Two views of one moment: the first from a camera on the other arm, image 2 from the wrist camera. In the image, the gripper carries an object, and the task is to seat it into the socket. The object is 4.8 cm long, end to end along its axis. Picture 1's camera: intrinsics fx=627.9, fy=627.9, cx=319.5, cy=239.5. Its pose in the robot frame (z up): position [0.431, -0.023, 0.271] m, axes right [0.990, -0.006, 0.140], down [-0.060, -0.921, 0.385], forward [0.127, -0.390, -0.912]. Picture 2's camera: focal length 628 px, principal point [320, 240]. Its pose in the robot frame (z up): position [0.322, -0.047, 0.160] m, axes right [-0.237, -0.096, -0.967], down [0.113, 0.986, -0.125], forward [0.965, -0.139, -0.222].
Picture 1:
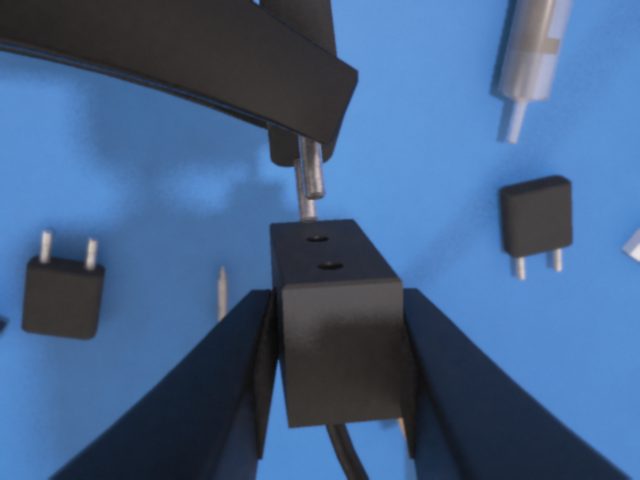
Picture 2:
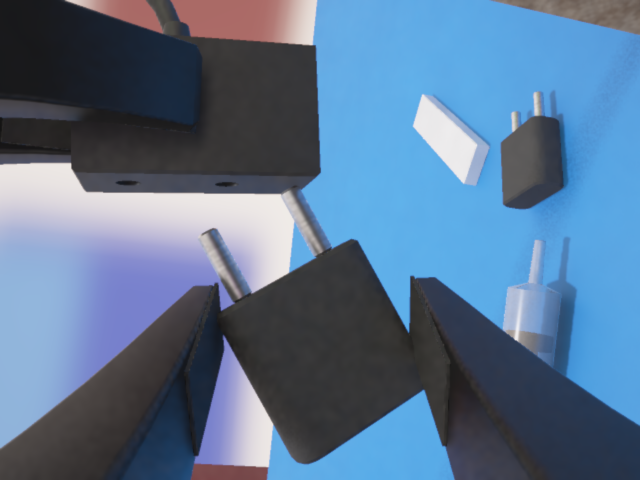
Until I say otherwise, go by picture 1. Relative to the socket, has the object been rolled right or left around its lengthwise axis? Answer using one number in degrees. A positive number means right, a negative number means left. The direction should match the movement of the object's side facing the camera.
0
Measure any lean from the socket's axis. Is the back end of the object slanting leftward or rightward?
It slants leftward.
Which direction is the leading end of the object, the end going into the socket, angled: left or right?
right
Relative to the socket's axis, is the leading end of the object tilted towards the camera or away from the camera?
Towards
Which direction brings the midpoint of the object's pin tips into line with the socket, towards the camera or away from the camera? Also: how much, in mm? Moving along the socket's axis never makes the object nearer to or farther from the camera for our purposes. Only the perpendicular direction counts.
13.5 mm towards
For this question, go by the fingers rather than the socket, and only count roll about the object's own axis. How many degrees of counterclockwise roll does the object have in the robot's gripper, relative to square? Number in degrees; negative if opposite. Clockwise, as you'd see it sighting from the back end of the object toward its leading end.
-16
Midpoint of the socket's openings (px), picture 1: [323, 251]
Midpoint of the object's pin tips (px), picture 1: [311, 210]
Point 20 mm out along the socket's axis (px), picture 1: [321, 148]
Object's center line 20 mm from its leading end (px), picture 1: [302, 122]
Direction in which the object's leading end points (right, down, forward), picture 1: [0.10, 0.97, -0.21]
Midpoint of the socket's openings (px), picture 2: [178, 183]
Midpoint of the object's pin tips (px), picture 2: [248, 210]
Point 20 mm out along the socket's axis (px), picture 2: [179, 285]
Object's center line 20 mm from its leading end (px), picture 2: [296, 296]
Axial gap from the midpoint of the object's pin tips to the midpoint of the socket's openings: 5.3 mm
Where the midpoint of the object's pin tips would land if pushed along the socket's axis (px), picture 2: [247, 184]
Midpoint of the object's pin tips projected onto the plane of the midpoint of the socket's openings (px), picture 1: [312, 234]
